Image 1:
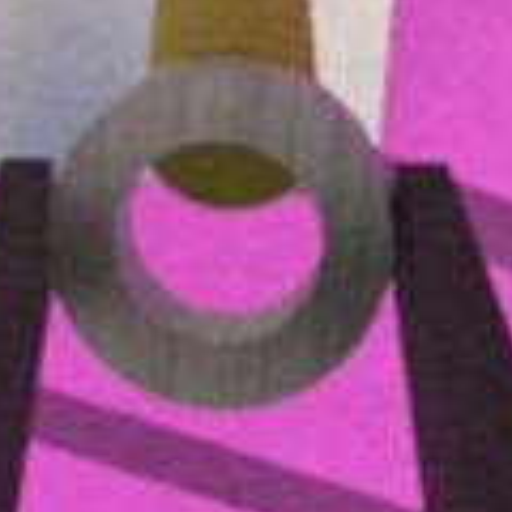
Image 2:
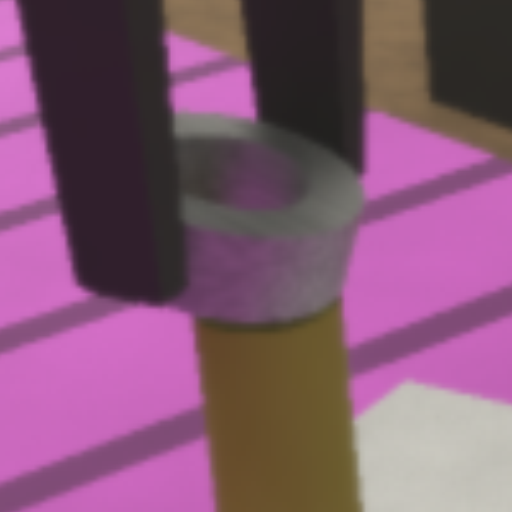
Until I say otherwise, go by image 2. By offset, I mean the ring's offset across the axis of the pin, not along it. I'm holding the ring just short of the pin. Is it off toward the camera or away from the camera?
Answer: It's off away from the camera.

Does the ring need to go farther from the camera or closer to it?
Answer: Closer to the camera, by 4.8 mm.

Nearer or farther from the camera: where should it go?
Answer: nearer

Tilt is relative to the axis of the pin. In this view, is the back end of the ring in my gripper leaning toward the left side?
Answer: No

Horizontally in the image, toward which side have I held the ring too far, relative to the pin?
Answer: The left.

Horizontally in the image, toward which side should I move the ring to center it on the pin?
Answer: The right.

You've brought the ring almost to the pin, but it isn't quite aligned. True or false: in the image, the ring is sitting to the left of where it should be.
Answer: True

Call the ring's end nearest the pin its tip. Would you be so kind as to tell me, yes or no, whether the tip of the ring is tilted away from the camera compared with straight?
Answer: Yes

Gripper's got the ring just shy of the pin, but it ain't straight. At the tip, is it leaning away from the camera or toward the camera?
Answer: Away

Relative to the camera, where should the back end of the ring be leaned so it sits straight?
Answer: Away from the camera
